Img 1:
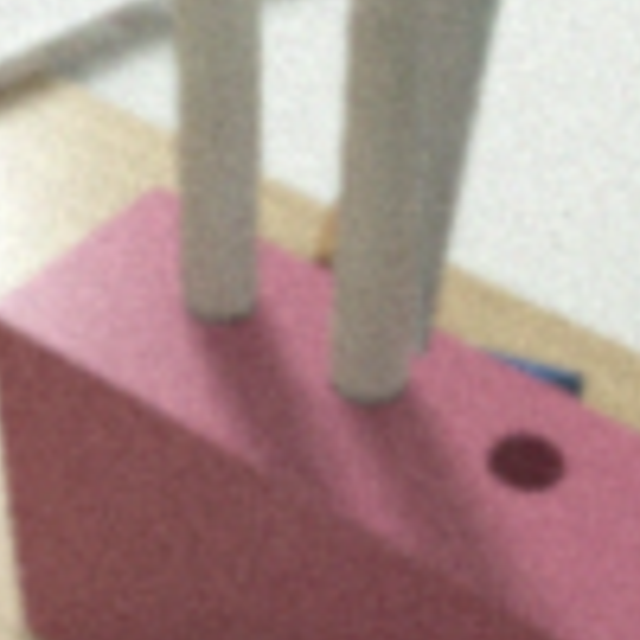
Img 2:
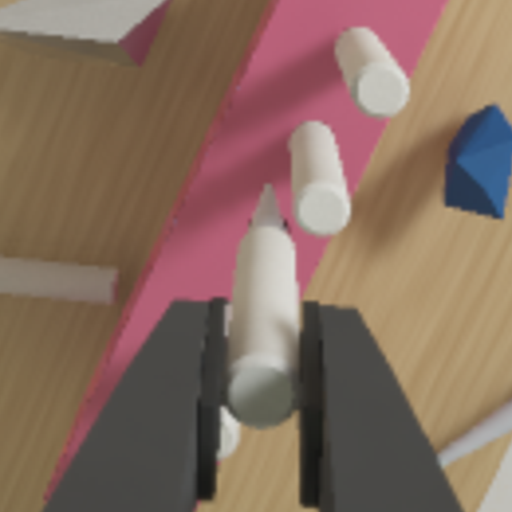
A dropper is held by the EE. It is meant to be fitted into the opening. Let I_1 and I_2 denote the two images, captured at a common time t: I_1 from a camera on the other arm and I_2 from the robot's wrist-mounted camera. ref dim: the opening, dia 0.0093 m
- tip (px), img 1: (420, 351)
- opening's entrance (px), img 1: (526, 462)
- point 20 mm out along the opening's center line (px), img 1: (549, 329)
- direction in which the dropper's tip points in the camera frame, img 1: [-0.09, 0.69, 0.72]
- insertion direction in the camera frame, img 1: [-0.08, 0.69, 0.72]
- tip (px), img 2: (268, 187)
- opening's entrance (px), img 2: (268, 232)
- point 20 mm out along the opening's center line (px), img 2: (267, 259)
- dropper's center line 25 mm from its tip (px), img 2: (267, 218)
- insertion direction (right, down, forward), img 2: [0.03, -0.14, 0.99]
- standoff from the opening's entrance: 14 mm
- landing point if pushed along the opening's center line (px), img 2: (269, 172)
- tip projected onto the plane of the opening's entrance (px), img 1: (411, 441)

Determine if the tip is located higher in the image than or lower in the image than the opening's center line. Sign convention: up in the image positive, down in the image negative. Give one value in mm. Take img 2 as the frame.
13
